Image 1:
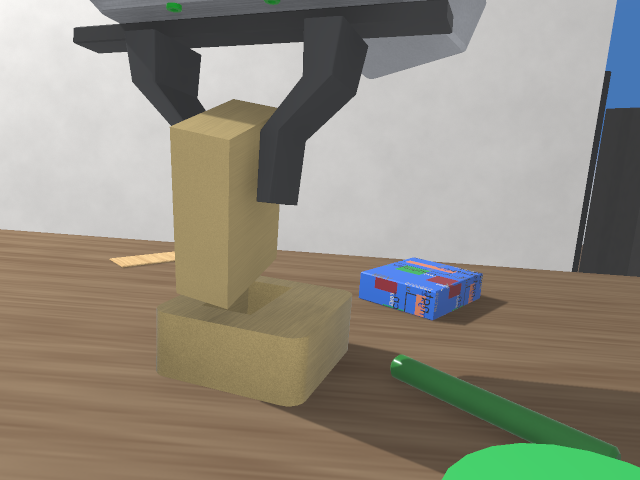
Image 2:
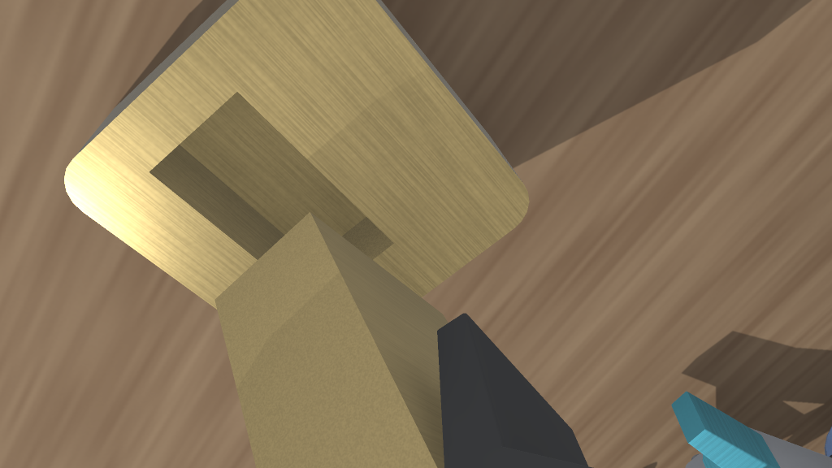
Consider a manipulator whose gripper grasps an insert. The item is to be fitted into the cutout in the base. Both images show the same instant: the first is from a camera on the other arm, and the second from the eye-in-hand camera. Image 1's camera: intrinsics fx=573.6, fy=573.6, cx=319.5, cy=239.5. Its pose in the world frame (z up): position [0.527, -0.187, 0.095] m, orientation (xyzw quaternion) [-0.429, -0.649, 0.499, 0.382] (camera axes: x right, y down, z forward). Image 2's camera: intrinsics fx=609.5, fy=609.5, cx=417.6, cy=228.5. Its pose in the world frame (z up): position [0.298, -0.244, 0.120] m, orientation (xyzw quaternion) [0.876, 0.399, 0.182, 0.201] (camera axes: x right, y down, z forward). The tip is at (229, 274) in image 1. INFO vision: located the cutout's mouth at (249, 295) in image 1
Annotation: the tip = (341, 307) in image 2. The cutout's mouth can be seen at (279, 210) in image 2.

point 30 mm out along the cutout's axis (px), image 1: (253, 220)
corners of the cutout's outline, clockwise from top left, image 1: (201, 305), (248, 280), (292, 287), (250, 314)
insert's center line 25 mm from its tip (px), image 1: (230, 212)
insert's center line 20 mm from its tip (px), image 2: (384, 398)
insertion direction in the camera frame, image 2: [-0.16, -0.50, 0.85]
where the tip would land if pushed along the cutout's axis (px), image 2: (338, 267)
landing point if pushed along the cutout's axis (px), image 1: (228, 307)

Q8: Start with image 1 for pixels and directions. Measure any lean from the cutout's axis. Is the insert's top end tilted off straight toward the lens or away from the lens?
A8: Toward the lens, 16 degrees.

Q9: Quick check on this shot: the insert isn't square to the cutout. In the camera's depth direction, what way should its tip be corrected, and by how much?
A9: Toward the camera, 16°

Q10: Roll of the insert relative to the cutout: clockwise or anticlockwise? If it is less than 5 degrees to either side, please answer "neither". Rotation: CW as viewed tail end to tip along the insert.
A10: neither

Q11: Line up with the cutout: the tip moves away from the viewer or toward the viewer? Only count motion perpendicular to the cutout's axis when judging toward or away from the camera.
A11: away

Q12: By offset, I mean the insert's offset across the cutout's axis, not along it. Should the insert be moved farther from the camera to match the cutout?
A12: Yes

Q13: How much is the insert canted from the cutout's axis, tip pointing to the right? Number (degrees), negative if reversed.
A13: 1

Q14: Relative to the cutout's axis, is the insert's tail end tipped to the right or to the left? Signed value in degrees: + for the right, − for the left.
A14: -1

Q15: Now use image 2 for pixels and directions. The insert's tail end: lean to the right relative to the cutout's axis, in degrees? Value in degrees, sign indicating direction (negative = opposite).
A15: 15

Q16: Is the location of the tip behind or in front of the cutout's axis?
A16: behind

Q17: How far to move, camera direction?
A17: 12.2 mm toward the camera.
